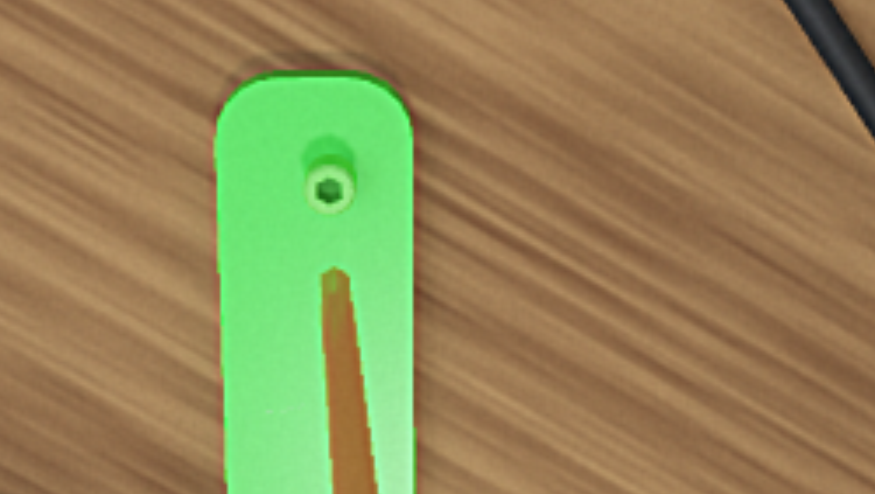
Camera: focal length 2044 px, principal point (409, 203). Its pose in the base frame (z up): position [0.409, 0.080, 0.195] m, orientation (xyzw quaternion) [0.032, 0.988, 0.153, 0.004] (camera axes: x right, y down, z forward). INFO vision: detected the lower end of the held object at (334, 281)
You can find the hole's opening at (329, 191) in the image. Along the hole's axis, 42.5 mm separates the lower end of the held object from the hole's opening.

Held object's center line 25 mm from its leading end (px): (341, 355)
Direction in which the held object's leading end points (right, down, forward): [-0.06, -0.21, 0.98]
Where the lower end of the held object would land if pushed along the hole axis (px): (346, 155)

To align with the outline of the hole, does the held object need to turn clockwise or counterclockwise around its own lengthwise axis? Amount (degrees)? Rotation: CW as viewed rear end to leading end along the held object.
Hard to tell from this view: probably between 28 deg clockwise and 4 deg counterclockwise. A closer look or another angle would help.

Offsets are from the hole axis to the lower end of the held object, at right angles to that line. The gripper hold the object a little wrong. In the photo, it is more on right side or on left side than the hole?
Right side

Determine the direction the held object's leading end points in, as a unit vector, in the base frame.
[0.06, 0.09, -0.99]

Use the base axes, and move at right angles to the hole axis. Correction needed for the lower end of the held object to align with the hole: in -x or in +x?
+x

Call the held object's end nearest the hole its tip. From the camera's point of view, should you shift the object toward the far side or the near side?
The far side

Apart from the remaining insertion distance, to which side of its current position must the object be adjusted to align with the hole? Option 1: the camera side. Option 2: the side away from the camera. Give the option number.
2

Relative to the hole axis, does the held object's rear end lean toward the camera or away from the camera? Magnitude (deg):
6 deg toward

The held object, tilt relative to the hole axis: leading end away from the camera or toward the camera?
Away

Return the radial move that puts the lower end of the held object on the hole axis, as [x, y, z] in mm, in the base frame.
[2.3, 4.1, 0.0]

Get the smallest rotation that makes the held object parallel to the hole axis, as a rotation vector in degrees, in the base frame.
[-5, 4, 0]

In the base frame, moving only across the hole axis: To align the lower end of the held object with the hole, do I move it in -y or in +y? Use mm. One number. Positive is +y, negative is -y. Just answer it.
4

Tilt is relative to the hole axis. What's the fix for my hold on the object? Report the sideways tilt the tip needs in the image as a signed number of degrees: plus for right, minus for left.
3°
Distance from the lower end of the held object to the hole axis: 5 mm
